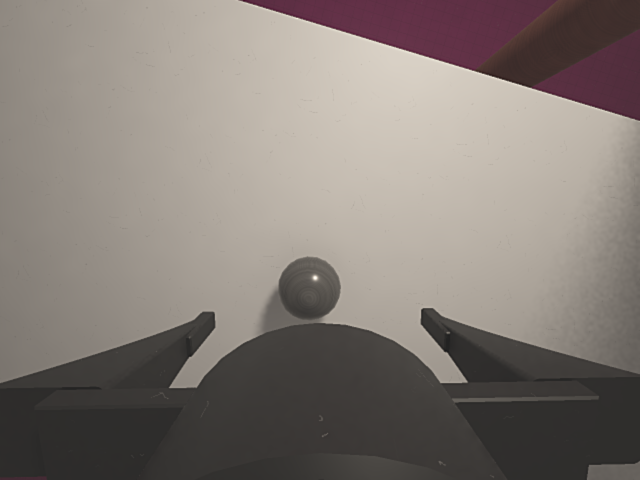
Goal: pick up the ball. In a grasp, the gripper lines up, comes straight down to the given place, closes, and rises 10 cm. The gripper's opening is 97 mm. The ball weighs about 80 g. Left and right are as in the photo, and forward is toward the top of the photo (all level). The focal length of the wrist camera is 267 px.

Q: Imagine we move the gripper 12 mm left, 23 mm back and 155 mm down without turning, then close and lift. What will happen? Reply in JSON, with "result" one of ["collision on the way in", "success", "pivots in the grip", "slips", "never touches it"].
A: {"result": "success"}
